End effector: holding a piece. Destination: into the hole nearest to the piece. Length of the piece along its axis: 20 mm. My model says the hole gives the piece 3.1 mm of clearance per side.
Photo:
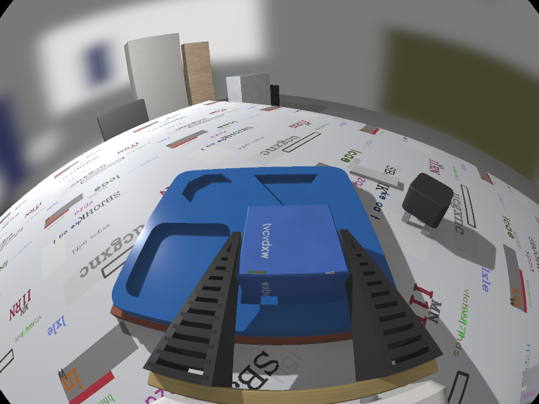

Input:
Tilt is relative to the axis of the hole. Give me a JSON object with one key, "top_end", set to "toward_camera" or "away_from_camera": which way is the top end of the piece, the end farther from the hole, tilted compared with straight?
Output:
{"top_end": "away_from_camera"}
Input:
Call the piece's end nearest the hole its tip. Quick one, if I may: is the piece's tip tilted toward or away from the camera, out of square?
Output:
Toward
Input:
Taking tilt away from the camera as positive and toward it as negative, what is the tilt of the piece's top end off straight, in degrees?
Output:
+2°
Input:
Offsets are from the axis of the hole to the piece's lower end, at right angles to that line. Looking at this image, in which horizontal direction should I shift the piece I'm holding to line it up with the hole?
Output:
To the right.
